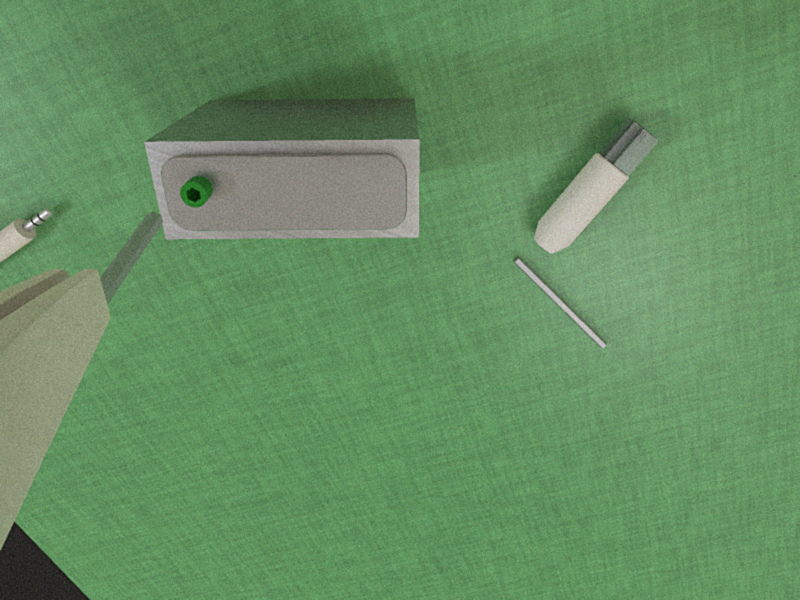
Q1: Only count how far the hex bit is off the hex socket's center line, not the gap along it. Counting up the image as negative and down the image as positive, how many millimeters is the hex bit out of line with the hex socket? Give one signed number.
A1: -2.8 mm

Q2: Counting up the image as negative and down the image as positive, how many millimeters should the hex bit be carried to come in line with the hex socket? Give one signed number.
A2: +2.8 mm

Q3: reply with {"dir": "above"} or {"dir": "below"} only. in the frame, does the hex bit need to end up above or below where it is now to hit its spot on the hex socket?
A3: {"dir": "below"}

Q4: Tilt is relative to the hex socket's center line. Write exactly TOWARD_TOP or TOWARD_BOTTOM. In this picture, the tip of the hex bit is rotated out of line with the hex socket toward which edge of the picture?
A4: TOWARD_TOP

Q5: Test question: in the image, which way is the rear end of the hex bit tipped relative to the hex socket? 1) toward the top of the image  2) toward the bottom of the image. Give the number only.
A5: 2
